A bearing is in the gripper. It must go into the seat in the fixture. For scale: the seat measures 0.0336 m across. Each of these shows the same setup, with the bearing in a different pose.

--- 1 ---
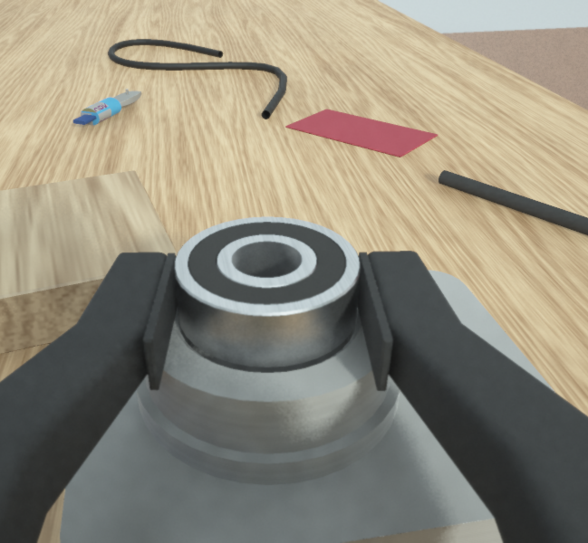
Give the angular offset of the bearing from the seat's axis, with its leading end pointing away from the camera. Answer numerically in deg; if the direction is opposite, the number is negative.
0
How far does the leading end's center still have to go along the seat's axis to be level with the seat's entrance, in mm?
0.2 mm

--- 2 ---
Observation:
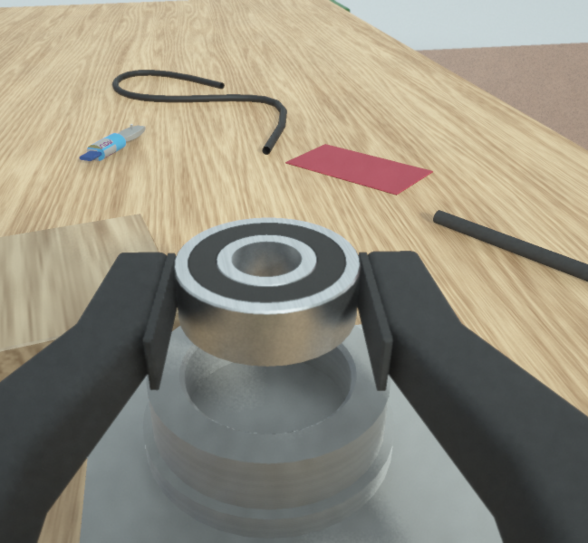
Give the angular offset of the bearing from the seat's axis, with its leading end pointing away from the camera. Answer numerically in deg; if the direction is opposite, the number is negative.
0
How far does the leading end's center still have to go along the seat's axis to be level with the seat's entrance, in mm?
14.7 mm

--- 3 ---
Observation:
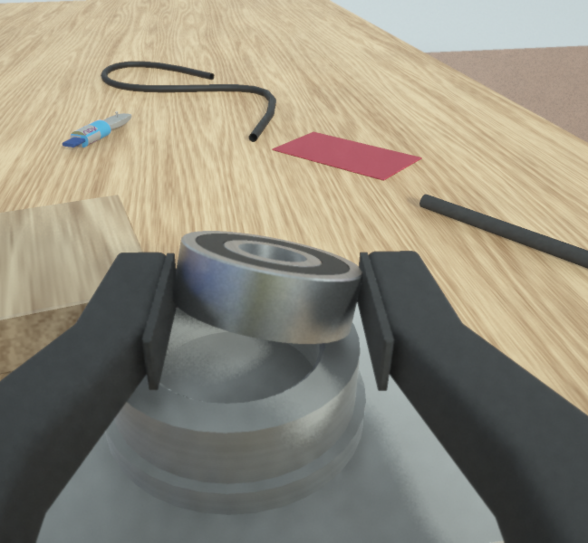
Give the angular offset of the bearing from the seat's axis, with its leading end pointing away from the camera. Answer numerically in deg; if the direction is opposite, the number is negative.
-18
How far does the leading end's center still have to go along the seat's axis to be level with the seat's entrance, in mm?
6.9 mm

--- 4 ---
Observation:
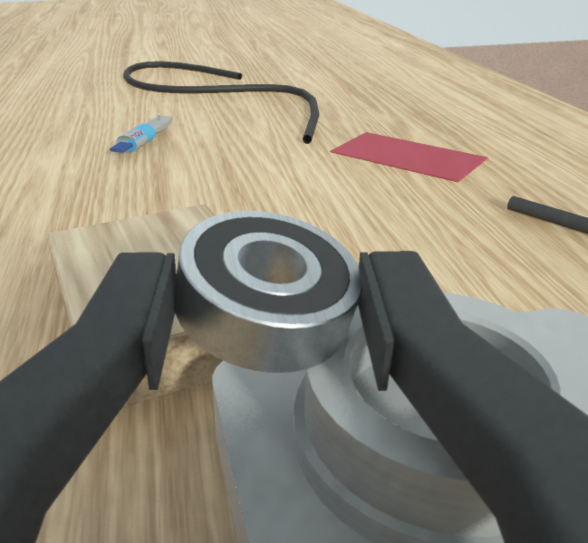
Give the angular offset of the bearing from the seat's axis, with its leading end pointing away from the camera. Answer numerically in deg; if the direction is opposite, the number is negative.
4
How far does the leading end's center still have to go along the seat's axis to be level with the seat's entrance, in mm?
3.9 mm

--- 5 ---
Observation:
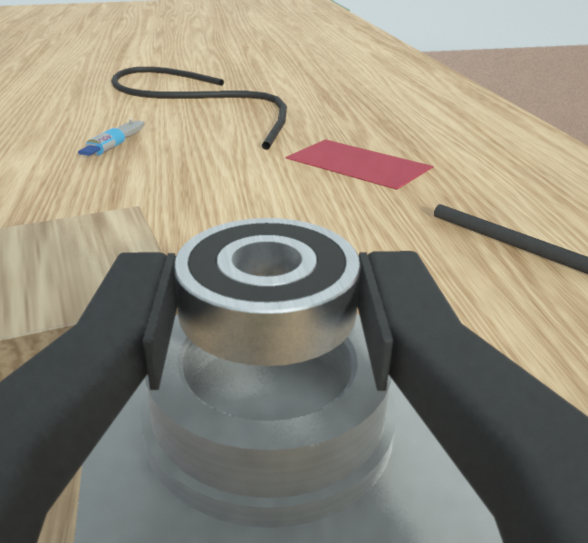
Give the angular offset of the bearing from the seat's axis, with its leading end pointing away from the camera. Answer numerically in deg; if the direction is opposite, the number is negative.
0
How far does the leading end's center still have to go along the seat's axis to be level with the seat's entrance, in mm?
11.4 mm

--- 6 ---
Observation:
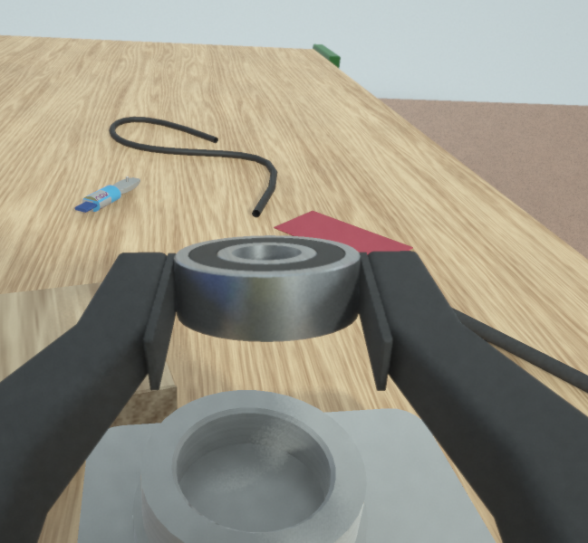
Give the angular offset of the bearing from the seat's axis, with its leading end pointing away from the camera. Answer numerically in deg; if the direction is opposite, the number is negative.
-14
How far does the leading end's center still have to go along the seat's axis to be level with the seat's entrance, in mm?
39.4 mm
